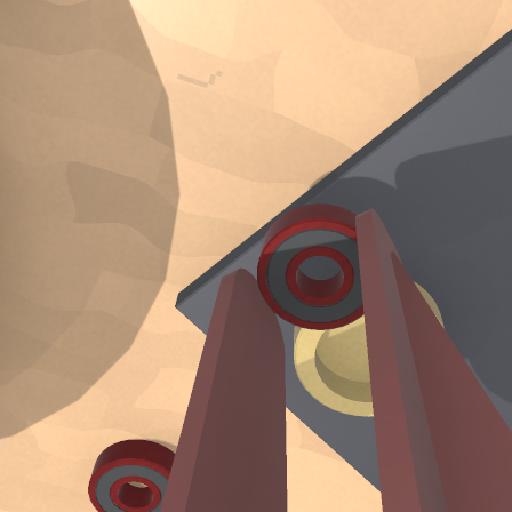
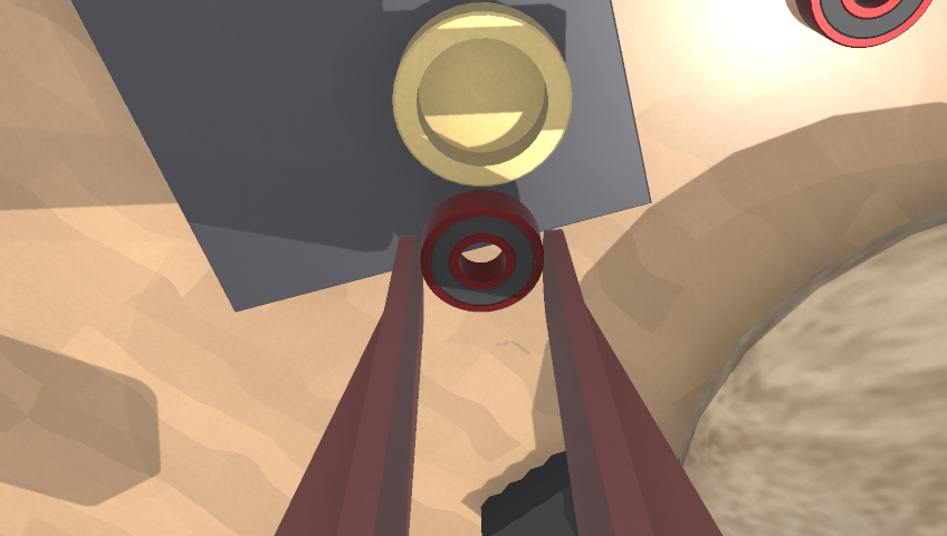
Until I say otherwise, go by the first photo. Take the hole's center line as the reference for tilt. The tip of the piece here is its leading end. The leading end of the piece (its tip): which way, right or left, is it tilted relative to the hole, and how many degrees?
Right, 2°
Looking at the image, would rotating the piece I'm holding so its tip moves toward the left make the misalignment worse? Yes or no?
No
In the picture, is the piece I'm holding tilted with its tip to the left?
No
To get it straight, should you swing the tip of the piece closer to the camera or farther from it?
closer
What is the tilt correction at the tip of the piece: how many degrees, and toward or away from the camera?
2° toward the camera
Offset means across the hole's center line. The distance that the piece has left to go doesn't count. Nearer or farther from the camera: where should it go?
farther
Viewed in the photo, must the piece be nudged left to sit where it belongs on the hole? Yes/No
No
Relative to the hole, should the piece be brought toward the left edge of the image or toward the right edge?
It should be brought toward the right edge.
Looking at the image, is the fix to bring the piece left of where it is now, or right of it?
The fix is to bring it right.
